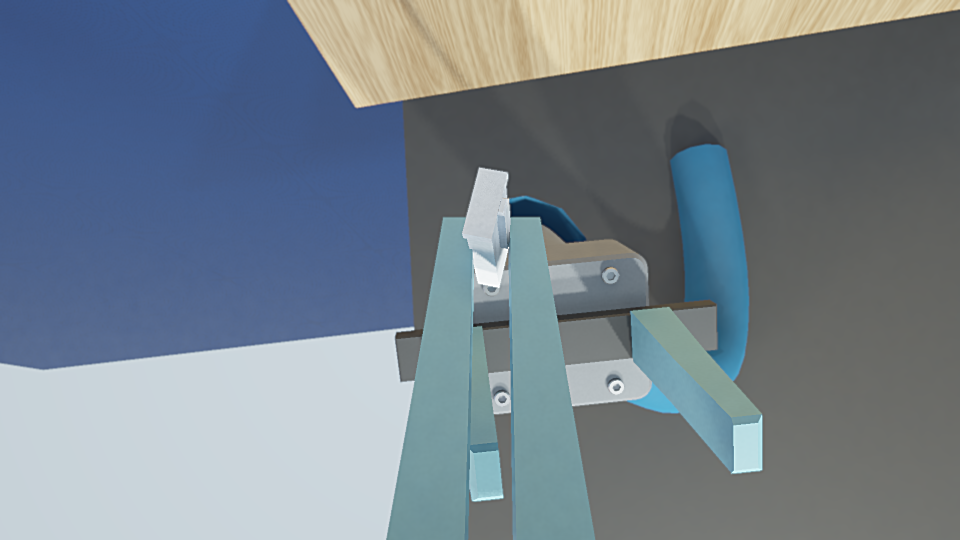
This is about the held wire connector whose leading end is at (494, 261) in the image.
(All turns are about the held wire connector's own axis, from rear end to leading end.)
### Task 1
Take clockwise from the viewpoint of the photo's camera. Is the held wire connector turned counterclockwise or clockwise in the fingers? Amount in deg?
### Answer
clockwise, 12.6 degrees

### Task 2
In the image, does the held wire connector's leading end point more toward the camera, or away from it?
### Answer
away

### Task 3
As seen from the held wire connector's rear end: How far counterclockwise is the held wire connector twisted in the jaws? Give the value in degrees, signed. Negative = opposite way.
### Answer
-12.6

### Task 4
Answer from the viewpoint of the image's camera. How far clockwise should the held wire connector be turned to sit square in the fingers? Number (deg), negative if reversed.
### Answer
-12.6
